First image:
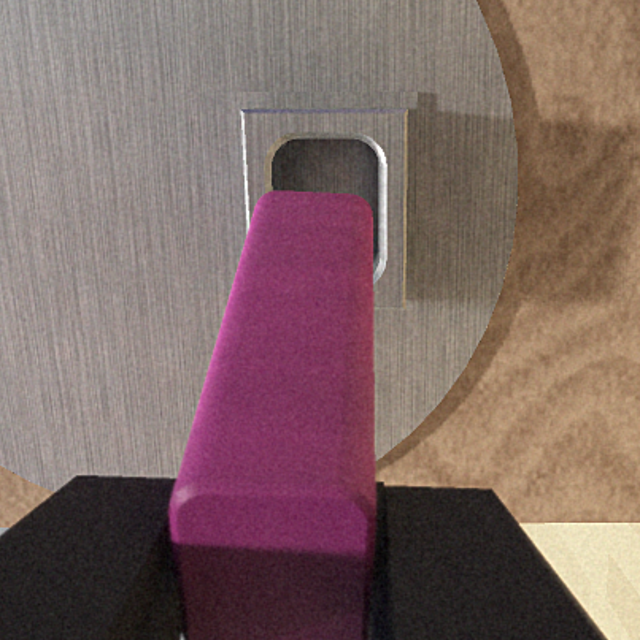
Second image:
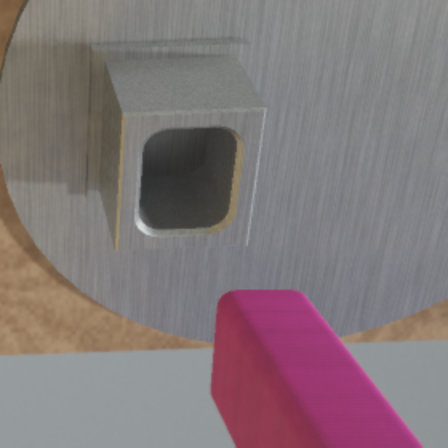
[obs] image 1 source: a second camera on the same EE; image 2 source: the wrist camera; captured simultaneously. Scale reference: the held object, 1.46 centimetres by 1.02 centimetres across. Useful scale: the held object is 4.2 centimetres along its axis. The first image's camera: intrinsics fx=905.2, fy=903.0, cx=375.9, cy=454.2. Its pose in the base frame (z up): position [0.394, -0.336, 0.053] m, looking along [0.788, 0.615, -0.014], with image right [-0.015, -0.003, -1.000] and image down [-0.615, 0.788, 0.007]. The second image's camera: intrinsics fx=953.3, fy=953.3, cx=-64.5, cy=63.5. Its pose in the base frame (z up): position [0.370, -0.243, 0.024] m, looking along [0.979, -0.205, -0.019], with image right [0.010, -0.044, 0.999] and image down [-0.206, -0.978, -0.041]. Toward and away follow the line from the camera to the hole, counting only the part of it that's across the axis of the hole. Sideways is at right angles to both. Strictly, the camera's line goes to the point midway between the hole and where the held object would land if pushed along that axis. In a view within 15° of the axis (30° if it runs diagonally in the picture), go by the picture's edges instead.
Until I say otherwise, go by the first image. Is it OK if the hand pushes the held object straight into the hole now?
No. Tilt the held object's rear end 14° up in the image, pivoting on its leading end. Twist it 3° counterclockwise, as seen from its rear end. Then slide it straight in.

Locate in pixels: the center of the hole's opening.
(326, 214)

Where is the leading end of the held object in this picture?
(313, 269)

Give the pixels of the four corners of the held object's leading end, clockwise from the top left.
(259, 192), (368, 197), (362, 338), (263, 334)

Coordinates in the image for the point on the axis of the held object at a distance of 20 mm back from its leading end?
(299, 383)

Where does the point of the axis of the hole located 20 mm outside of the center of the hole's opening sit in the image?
(319, 237)

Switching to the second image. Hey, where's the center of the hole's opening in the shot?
(188, 183)

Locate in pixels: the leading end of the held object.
(257, 346)

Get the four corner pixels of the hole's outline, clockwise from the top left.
(145, 133), (241, 129), (228, 230), (138, 234)

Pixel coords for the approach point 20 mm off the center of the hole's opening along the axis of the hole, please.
(225, 276)

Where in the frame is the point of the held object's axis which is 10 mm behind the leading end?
(289, 398)

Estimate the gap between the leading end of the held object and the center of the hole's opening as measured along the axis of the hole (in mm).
33.1 mm

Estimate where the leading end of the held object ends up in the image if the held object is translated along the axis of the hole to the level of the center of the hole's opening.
(188, 177)

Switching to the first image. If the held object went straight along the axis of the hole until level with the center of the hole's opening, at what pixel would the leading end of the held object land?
(326, 222)
